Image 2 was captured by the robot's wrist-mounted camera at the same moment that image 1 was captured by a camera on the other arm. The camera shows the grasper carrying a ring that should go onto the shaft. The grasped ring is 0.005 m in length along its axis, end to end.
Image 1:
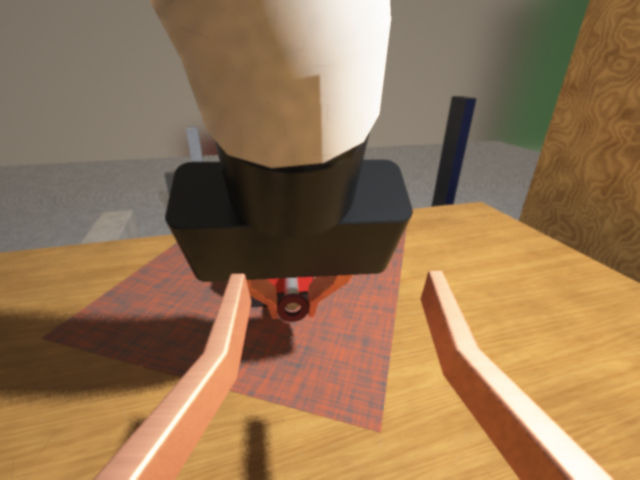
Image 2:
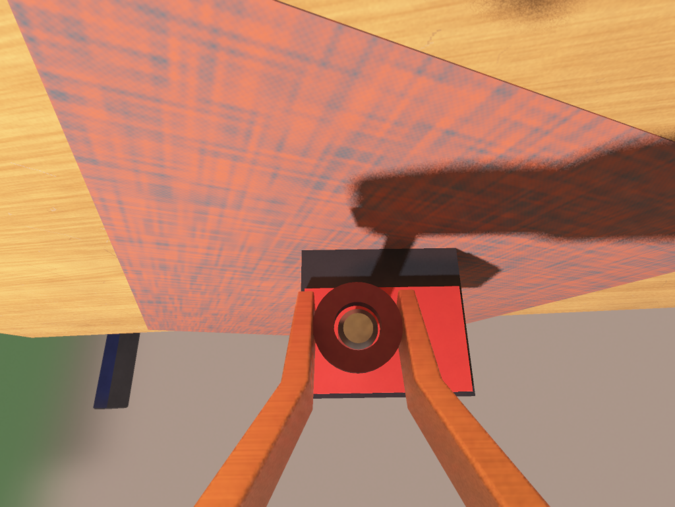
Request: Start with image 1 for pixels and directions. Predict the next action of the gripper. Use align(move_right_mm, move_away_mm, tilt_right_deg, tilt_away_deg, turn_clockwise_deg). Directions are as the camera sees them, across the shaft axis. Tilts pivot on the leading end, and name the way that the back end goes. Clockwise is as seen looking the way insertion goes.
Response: align(-0.4, 0.2, 0, 0, 0)
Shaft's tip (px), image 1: (292, 305)
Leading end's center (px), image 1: (292, 305)
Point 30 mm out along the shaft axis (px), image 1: (293, 332)
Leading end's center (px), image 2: (356, 328)
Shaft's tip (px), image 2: (358, 327)
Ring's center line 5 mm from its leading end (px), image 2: (357, 325)
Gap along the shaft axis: 0 mm
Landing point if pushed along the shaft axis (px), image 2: (356, 328)
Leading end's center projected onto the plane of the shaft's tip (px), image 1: (292, 305)
